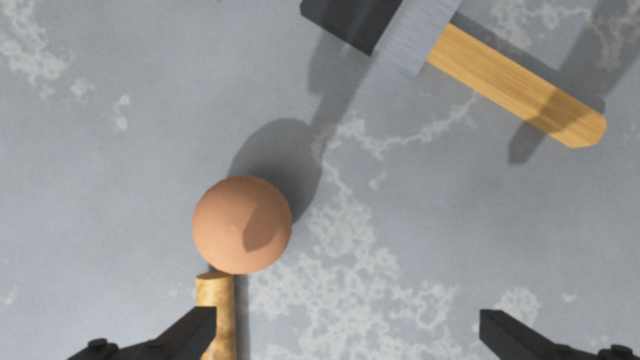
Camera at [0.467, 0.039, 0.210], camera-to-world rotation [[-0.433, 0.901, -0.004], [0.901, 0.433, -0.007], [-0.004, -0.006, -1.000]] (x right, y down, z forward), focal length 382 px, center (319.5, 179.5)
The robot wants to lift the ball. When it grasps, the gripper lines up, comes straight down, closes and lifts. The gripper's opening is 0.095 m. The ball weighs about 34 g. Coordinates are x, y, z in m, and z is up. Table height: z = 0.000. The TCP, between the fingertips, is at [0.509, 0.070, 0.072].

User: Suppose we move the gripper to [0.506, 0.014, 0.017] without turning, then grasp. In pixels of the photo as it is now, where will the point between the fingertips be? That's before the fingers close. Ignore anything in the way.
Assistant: [243, 230]

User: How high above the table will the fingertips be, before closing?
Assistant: 0.017 m

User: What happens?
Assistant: It's held firmly, and lifts cleanly.

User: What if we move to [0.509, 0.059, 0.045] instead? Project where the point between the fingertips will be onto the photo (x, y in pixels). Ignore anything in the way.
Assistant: [320, 289]

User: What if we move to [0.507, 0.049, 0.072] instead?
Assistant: [299, 291]

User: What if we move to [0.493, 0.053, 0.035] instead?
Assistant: [324, 246]

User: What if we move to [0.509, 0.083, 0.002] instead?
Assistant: [360, 286]
